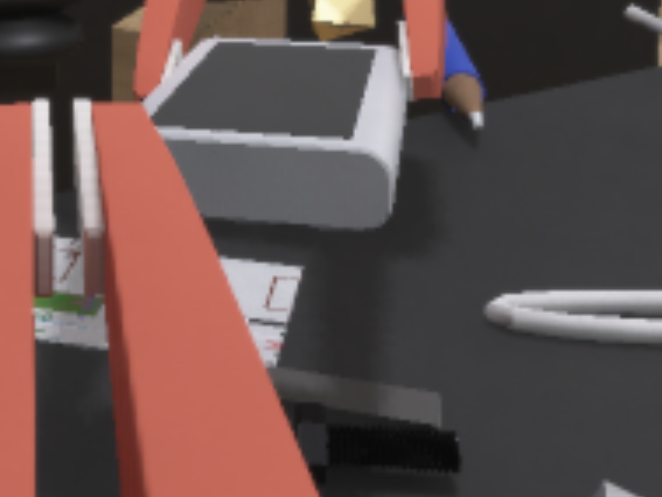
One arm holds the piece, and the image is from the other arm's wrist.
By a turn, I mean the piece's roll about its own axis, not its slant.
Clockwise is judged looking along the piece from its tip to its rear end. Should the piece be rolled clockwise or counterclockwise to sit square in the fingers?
counterclockwise
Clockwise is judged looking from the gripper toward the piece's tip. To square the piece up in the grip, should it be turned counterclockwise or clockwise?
clockwise
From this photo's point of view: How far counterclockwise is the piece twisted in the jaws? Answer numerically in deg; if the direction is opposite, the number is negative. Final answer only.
-7
